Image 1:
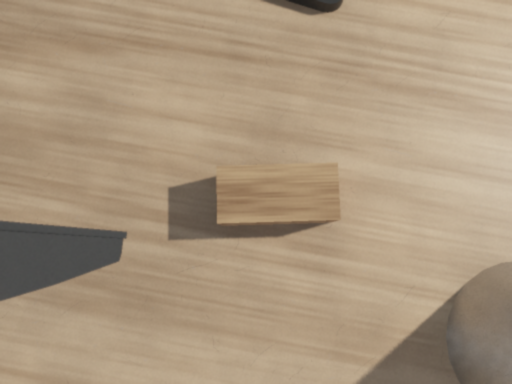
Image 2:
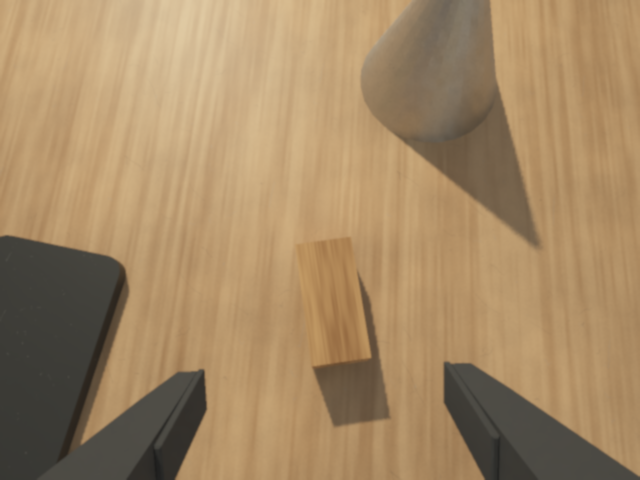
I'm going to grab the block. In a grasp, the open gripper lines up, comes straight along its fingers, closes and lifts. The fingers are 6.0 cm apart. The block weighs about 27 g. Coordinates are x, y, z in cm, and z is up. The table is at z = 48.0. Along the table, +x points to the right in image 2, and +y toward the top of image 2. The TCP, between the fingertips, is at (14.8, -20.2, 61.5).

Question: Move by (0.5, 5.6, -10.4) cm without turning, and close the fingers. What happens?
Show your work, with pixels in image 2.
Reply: Open fingertips: (272, 267) and (396, 264)
Their height above the table: 3.1 cm
Way in: clear.
Between the pads: nothing. They close 0.2 cm short of it.
Answer: The fingers miss it, and close on air.
